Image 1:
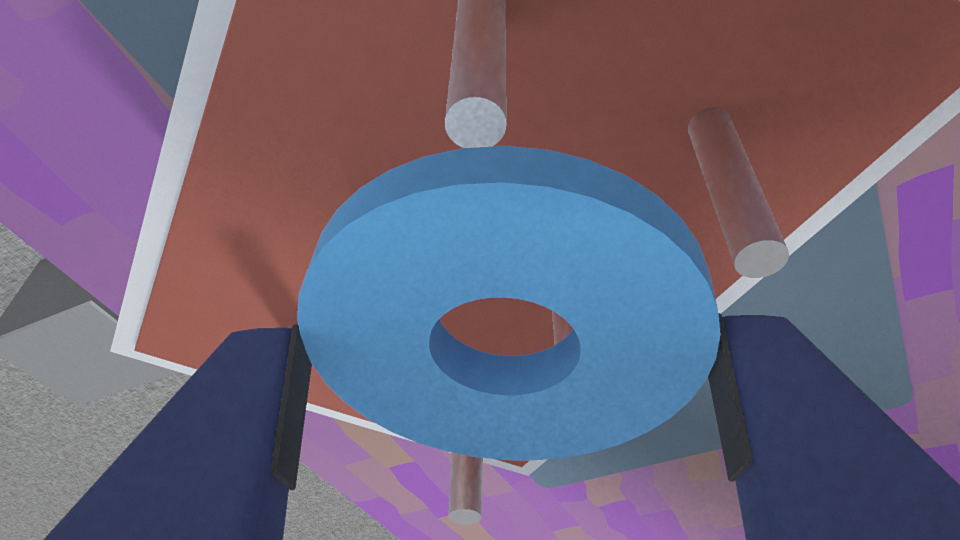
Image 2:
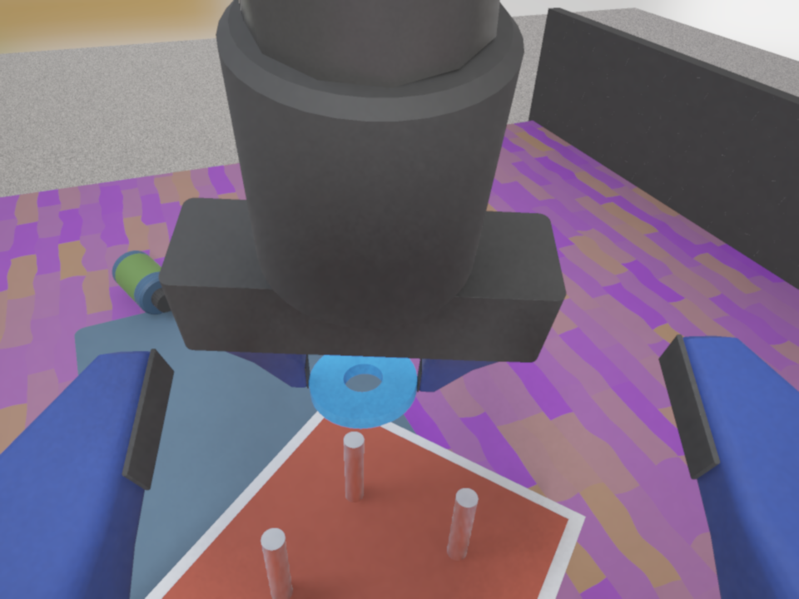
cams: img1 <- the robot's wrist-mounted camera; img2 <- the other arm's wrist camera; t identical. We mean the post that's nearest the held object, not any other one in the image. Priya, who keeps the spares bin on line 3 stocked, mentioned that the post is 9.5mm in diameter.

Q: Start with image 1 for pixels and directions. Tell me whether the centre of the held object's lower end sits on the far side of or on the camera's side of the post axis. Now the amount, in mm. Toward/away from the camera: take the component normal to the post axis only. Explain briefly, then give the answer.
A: Image 1: leading end at (506, 310), post at (475, 124)
Image 2: leading end at (363, 387), post at (353, 439)
Let g be the gap along the axis, d the offset away from image 1's camera, and s the offset to the right in image 1
s ≈ 4.7 mm
In image 1 it looks 20.9 mm out along the axis: 0.54 g + 0.84 d - 0.03 s = 20.9
In image 2 it looks 21.6 mm out along the axis: 0.62 g - 0.78 d - 0.09 s = 21.6
Solving: g = 37.1 mm, d = 1.2 mm
Answer: Far side, 1.2 mm

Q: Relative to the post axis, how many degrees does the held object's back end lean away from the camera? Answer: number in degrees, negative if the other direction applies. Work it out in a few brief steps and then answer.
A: If it were straight, the held object would be seen about 48° from end-on
It's seen about 47° from end-on
Its back end leans 48 - 47 = 1° towards the camera, so its leading end points away from the camera
Answer: -1

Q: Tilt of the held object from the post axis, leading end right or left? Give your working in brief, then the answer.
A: Leading end at (506, 310)
10 mm back along its center line: (502, 379)
If it were straight, that would be at (507, 380)
The difference has a component of 5.3 px left
At about 9.44 px/mm, that's 5.3 / 9.44 = 0.6 mm
Its back end leans asin(0.6 / 10) = 3° that way, so its leading end points right
Answer: Right
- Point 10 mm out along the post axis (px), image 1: (473, 163)
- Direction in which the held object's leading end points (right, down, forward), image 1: [0.08, -0.69, 0.72]
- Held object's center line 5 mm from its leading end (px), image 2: (363, 379)
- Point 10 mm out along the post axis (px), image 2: (353, 425)
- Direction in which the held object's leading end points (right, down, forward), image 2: [0.02, 0.80, 0.60]
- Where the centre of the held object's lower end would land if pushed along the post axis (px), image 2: (363, 442)
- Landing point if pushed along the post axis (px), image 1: (505, 132)
